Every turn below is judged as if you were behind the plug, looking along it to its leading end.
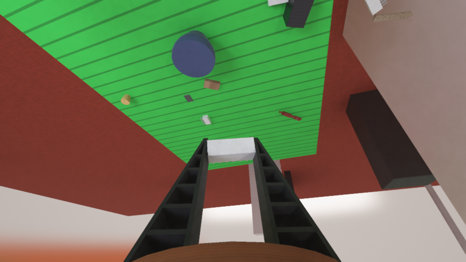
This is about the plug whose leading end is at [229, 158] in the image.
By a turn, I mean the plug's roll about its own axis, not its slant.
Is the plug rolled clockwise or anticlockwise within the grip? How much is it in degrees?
anticlockwise, 5 degrees
